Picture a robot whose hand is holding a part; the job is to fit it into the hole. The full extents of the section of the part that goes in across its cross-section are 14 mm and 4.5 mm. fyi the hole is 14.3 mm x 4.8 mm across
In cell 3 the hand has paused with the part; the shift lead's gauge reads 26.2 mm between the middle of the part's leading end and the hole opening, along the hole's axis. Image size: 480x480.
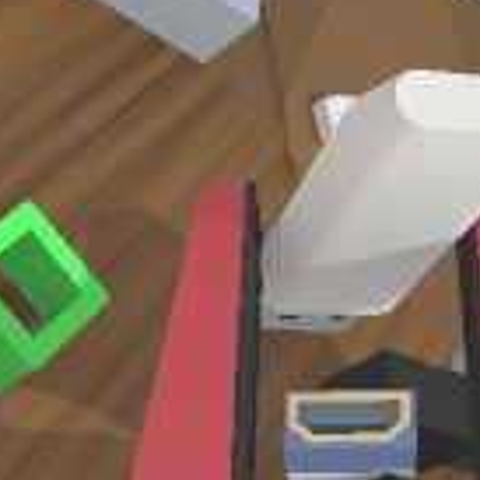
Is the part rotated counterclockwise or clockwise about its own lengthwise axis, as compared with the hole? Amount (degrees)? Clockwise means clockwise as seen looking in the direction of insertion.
counterclockwise, 6°

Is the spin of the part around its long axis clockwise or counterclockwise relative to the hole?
counterclockwise

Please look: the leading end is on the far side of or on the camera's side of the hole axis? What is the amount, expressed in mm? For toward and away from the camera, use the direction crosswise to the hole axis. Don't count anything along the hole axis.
far side, 2.8 mm

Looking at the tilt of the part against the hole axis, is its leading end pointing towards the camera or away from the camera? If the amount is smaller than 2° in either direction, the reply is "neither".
away

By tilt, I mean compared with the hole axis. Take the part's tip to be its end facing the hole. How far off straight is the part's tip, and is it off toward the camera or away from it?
6°, away from the camera

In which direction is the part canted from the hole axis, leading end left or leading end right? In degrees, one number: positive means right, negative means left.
-19

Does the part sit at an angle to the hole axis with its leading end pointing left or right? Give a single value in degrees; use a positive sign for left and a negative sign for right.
19
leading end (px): (302, 313)
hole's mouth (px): (349, 417)
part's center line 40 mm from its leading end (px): (429, 147)
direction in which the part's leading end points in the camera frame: [-0.32, 0.38, 0.87]
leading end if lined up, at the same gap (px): (345, 331)
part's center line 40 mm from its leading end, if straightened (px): (278, 102)
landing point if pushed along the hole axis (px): (312, 401)
